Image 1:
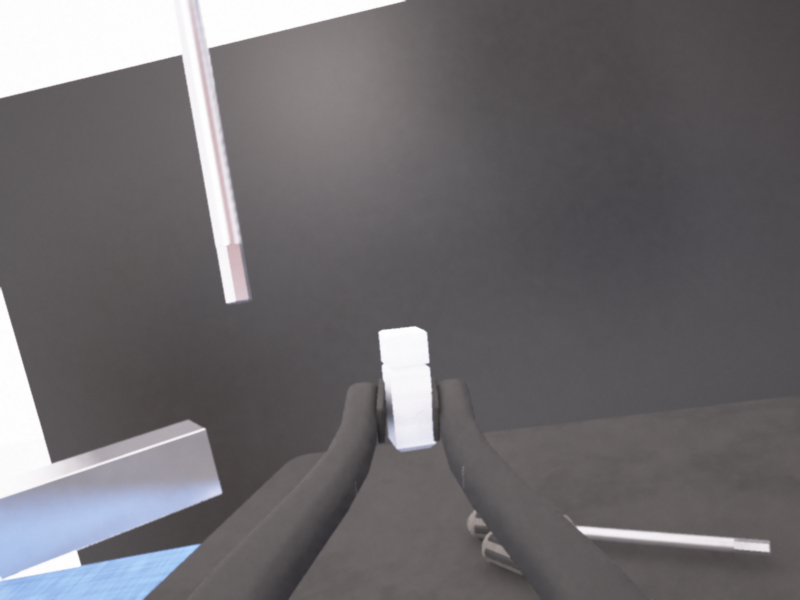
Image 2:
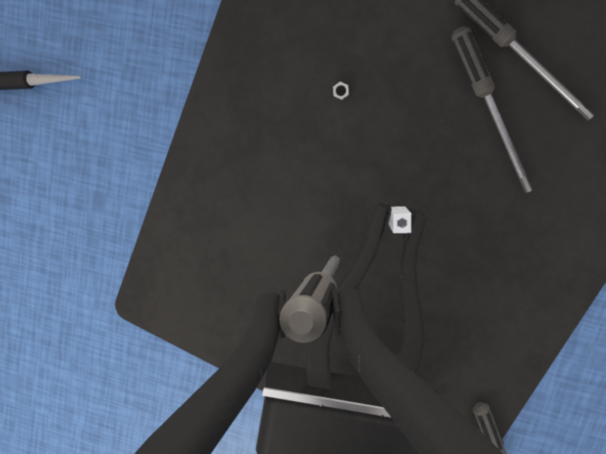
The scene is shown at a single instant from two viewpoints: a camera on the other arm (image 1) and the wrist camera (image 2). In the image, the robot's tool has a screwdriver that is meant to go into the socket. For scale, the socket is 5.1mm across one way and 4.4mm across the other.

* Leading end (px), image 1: [239, 302]
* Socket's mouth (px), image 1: [402, 330]
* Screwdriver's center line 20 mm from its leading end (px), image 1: [219, 189]
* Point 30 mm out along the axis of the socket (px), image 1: [388, 182]
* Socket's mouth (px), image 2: [402, 223]
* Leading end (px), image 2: [335, 260]
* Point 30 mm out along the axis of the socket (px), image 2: [411, 236]
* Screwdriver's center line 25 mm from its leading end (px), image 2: [330, 269]
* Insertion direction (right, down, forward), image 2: [0.07, -0.20, 0.98]
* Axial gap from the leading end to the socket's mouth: 10 mm
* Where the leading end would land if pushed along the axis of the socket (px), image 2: [335, 255]
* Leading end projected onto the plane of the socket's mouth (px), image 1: [245, 358]
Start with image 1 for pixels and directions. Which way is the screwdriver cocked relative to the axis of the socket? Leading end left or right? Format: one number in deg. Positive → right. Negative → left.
4
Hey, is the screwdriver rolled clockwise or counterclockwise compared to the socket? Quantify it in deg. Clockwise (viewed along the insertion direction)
12° clockwise
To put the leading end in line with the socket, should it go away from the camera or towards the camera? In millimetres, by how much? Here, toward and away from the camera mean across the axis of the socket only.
17 mm away
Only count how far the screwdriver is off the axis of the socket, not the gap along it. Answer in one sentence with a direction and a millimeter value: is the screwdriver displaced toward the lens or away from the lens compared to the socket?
It is displaced 17 mm toward the lens.
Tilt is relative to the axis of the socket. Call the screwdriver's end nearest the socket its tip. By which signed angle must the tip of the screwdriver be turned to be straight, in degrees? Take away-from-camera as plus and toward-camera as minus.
+6°
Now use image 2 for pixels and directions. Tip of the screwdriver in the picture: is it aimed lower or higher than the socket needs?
lower
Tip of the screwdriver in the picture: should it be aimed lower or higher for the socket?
higher
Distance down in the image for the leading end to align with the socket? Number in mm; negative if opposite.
-15
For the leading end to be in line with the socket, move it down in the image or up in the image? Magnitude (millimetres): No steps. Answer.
15 mm up
